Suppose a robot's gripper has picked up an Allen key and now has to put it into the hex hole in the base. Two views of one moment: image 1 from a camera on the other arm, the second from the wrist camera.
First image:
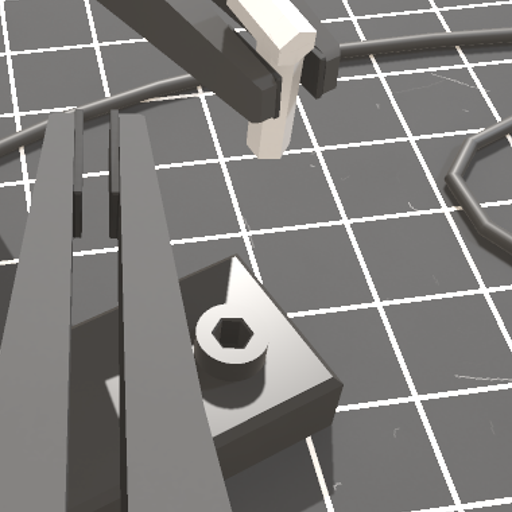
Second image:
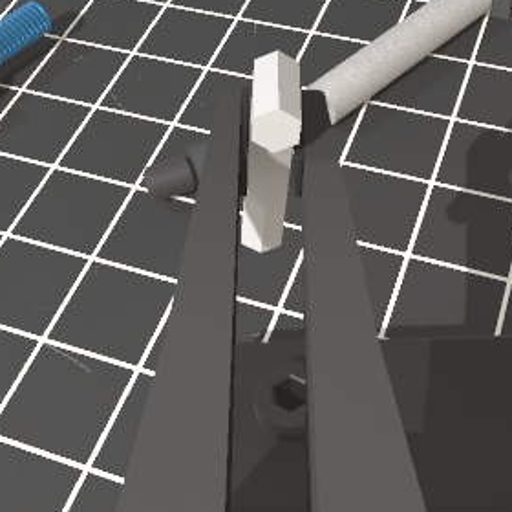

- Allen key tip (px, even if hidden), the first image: (267, 144)
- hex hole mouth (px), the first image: (232, 333)
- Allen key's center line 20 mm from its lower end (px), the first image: (277, 74)
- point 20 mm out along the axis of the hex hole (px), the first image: (241, 274)
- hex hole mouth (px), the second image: (290, 392)
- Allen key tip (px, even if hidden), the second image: (260, 238)
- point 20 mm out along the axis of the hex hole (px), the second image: (286, 341)
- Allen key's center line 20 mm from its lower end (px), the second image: (270, 142)
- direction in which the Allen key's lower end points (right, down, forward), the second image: [-0.08, 0.76, 0.64]
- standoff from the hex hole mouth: 0.0539 m
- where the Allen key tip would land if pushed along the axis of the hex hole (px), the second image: (277, 398)
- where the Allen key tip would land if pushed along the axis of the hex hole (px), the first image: (240, 323)
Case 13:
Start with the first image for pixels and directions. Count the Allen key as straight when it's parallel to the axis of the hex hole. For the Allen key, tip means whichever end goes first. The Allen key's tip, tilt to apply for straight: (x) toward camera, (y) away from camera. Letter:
x
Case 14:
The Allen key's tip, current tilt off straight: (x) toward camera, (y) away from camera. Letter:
y
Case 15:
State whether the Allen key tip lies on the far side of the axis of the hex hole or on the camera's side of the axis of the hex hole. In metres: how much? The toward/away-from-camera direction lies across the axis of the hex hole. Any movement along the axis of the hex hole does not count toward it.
0.0027 m to the far side
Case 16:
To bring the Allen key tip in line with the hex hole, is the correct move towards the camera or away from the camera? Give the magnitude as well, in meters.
0.0027 m towards
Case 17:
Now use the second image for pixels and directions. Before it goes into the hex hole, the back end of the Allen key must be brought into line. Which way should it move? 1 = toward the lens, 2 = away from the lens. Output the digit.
1
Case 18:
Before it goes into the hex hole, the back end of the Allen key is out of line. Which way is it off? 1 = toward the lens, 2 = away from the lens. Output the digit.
2
